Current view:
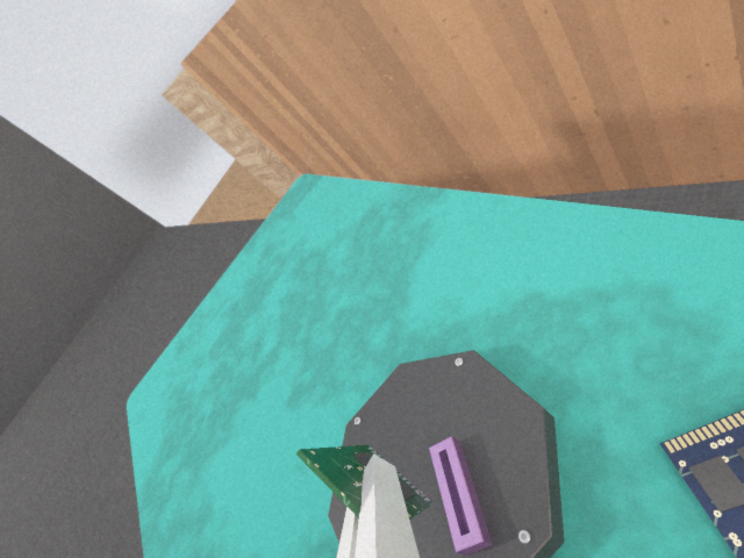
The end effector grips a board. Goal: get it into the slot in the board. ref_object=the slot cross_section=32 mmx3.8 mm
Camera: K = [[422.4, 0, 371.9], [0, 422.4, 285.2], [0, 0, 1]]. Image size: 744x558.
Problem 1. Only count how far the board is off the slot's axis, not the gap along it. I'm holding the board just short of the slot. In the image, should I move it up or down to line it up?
up
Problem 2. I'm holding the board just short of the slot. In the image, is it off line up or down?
down
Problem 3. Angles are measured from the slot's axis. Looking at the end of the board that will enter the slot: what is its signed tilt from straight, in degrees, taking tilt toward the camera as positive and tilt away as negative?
-25.1°
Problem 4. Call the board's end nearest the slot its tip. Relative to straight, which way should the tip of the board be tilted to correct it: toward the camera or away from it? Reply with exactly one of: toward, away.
toward
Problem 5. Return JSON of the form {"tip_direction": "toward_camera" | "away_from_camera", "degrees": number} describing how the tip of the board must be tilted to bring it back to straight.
{"tip_direction": "toward_camera", "degrees": 25.1}
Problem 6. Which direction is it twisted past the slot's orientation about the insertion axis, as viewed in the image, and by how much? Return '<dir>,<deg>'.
counterclockwise,30.3
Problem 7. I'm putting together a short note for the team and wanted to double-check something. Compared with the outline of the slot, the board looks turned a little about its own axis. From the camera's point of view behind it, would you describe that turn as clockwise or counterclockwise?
Counterclockwise
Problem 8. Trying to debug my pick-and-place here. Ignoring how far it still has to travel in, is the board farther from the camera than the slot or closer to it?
Farther
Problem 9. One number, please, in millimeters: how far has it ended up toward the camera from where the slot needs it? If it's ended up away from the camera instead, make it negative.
-5.9 mm
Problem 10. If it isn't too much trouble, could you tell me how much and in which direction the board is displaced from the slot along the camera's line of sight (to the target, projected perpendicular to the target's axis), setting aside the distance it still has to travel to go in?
5.9 mm away from the camera
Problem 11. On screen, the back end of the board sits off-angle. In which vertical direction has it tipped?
Down
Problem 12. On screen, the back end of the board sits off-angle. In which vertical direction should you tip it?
Up
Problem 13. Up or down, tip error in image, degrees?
Up 10.5°
